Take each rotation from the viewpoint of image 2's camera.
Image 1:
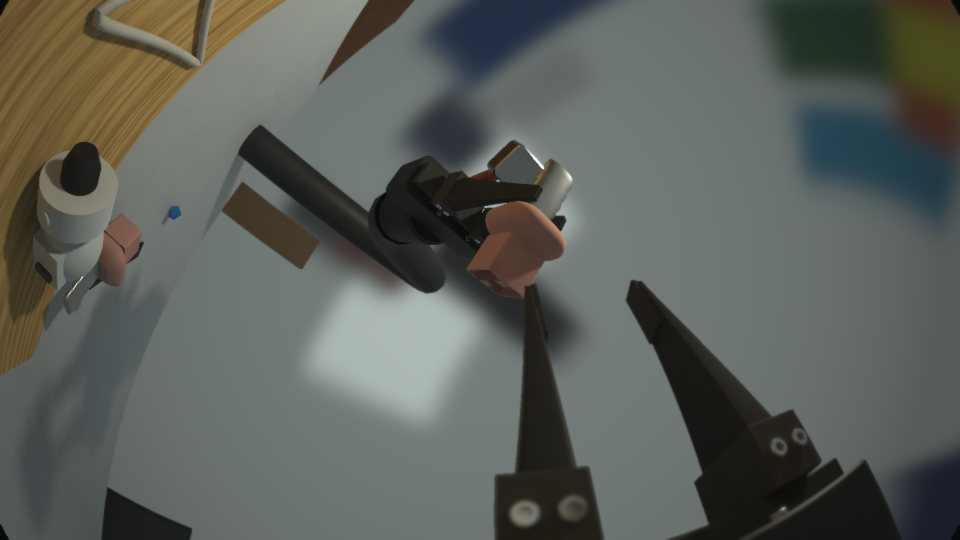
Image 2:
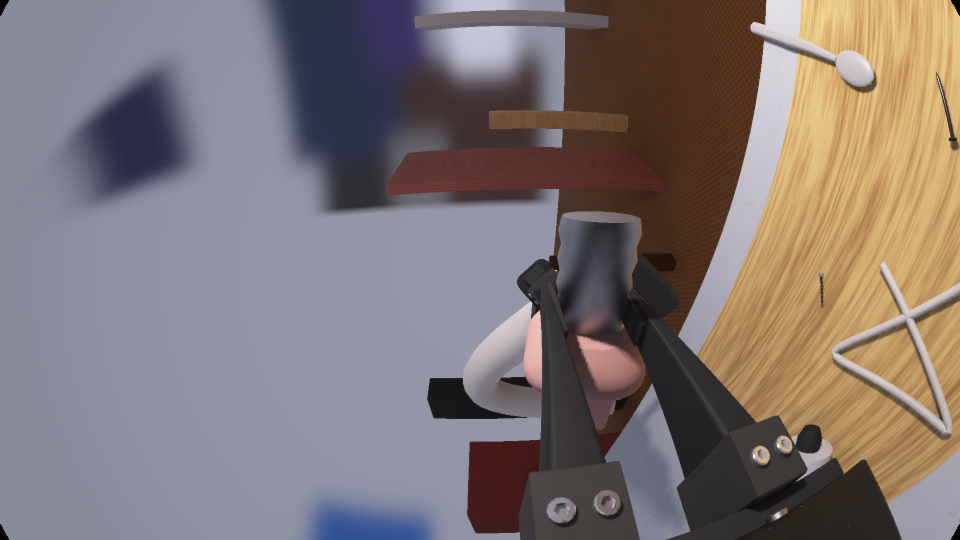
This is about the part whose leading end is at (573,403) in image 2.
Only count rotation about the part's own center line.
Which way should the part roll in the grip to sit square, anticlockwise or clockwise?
anticlockwise
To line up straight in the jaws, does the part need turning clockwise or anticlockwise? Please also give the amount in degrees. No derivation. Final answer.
anticlockwise, 12°
